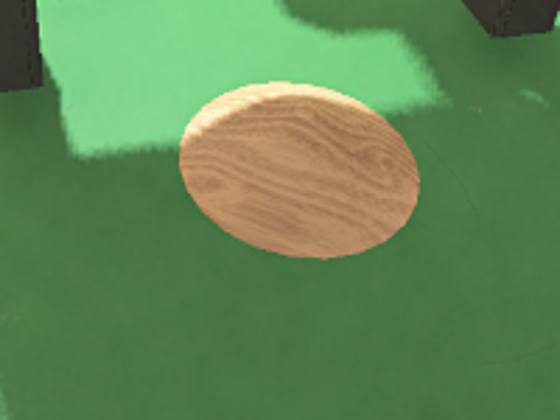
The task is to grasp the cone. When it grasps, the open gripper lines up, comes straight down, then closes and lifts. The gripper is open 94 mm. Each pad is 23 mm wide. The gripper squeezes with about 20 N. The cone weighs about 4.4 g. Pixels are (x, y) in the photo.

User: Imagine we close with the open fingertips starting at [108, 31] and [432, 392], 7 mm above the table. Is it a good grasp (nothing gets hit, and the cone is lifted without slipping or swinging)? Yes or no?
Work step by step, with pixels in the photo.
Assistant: Way in: clear.
The fingers overlap it by 4 mm from their tips.
They meet a corner or a slope.
That's too steep for friction to hold.
Answer: No
